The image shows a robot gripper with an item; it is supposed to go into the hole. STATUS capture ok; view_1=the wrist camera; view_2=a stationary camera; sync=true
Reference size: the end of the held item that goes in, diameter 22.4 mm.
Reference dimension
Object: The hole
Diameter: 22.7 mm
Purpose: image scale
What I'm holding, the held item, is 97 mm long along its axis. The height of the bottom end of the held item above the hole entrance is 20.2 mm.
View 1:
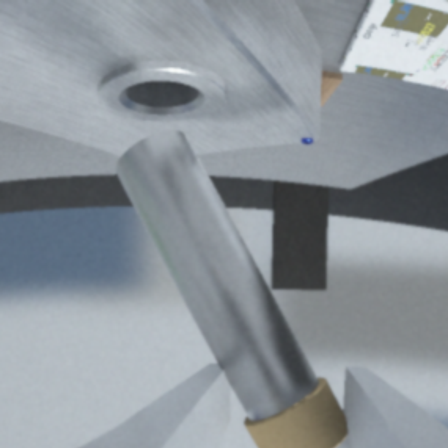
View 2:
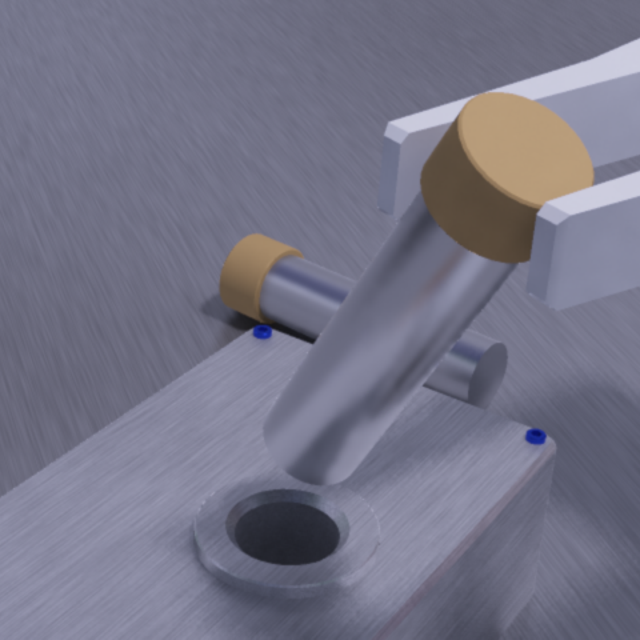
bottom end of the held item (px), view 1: (151, 153)
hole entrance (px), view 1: (161, 99)
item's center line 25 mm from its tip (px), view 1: (188, 224)
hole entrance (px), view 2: (288, 525)
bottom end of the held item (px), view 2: (312, 438)
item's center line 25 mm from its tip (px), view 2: (359, 374)
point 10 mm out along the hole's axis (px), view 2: (291, 487)
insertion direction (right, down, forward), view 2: [-0.11, 0.92, 0.39]
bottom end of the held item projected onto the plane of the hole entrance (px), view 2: (305, 517)
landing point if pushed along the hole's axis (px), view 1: (156, 92)
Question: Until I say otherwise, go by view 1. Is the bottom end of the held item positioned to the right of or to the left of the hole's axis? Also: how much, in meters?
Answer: 0.0018 m left
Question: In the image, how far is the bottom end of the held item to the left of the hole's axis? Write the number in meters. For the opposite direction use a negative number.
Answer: 0.0018
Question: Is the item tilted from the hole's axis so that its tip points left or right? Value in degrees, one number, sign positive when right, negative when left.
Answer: -27
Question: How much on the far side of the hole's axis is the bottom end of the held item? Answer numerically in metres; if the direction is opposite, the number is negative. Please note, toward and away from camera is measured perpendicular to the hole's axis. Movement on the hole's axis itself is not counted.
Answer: -0.0047
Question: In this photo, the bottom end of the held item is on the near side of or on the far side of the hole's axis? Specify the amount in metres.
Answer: 0.0047 m to the near side
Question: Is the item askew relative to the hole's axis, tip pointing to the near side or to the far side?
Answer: far side
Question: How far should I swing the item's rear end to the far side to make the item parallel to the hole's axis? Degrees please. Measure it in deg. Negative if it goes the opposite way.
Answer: 11
